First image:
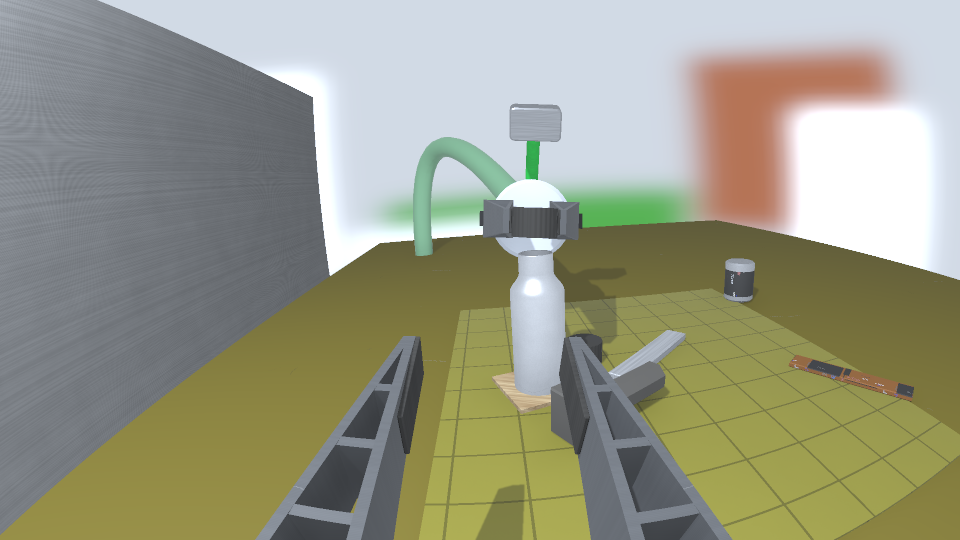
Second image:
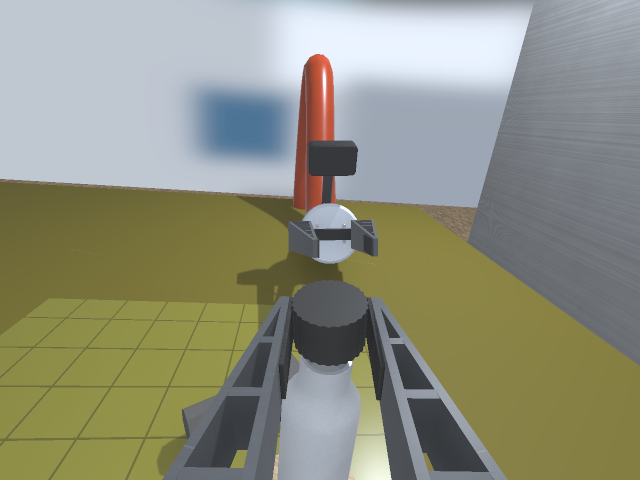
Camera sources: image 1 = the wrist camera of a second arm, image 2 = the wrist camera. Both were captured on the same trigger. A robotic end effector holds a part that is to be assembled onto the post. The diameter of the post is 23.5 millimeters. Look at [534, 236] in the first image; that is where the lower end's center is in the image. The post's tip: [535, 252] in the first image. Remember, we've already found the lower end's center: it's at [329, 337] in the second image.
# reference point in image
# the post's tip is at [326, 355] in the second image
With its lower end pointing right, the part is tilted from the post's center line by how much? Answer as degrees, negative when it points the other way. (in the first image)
-4.8

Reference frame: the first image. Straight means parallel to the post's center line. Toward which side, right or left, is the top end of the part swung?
right

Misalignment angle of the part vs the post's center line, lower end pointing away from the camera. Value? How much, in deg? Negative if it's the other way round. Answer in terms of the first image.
-5.0

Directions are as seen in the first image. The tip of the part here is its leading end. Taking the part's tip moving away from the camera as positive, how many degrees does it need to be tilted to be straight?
5.0°
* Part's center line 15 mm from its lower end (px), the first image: [534, 214]
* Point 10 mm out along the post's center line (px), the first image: [534, 237]
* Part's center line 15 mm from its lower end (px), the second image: [329, 309]
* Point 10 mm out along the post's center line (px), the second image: [329, 337]
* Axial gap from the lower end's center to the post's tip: 10.6 mm
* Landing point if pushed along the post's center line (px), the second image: [327, 357]
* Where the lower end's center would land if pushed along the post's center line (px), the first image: [535, 252]

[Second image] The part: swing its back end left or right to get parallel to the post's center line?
Right
